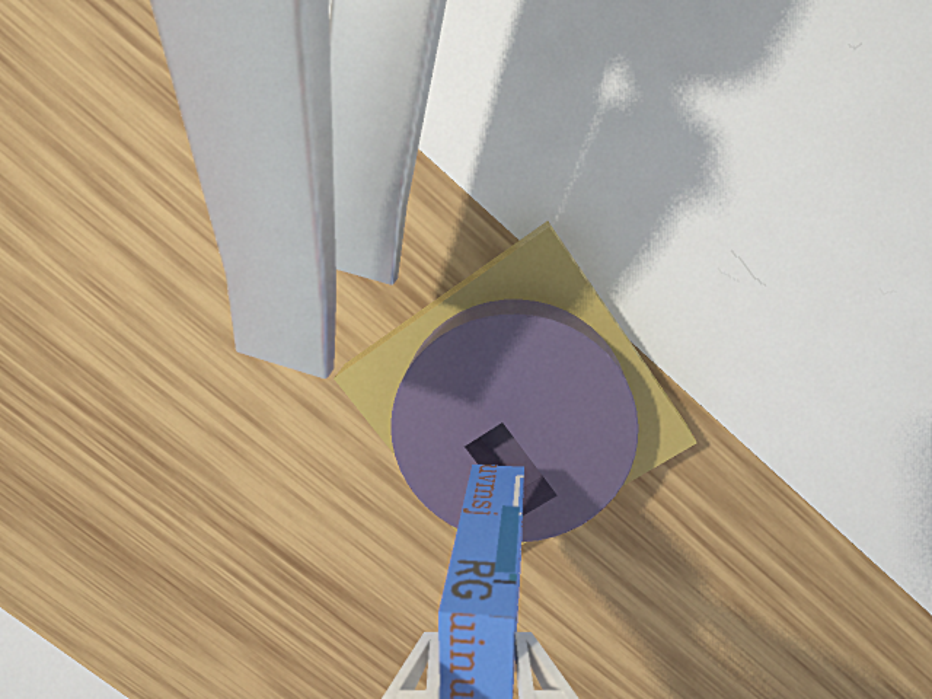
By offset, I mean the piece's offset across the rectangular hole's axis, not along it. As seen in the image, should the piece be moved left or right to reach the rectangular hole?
Right

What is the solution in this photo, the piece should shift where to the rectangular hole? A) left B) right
B

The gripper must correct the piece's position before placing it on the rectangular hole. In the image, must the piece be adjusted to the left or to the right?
To the right

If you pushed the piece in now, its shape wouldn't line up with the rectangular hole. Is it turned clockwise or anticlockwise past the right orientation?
It's turned clockwise past it.

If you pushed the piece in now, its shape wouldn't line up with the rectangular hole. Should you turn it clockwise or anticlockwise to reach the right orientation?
Turn it anticlockwise.

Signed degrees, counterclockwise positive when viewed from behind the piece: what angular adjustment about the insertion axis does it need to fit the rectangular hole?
+36.4

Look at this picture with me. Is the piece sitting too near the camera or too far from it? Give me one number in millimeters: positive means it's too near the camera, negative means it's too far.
-1 mm

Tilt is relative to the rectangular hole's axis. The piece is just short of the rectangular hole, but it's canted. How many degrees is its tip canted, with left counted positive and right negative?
-1.5°

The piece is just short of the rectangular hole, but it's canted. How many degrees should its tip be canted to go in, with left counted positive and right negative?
+1.5°

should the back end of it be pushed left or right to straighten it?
right
